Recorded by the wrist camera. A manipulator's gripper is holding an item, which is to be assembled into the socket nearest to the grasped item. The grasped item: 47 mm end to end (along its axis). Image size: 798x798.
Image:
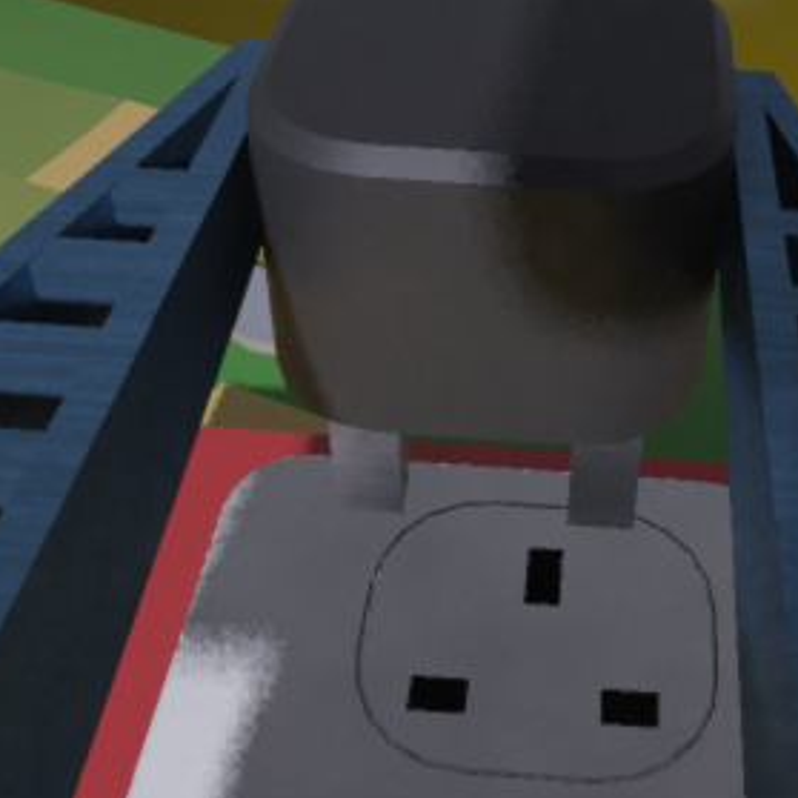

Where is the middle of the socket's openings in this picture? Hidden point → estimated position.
(539, 628)
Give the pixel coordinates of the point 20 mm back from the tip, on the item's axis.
(498, 285)
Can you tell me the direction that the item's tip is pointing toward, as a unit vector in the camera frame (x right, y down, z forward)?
[-0.04, 0.80, 0.59]
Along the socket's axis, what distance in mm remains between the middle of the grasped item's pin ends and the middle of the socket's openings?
36.0 mm
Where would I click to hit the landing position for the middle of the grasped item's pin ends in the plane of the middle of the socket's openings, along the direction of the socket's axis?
(493, 638)
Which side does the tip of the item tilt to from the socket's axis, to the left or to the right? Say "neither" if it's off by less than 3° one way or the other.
neither
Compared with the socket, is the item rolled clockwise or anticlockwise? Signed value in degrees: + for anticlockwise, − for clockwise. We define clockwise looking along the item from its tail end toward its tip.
0.0
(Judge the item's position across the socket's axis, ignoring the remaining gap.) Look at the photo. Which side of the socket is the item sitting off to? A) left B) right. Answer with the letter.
A
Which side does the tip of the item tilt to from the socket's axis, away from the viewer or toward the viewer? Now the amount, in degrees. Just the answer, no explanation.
0.0°
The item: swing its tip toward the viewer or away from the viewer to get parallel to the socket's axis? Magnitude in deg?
0.0°
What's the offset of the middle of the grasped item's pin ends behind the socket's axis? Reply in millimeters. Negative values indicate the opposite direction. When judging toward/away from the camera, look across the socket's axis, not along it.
-1.5
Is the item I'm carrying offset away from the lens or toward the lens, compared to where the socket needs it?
It's offset toward the lens.
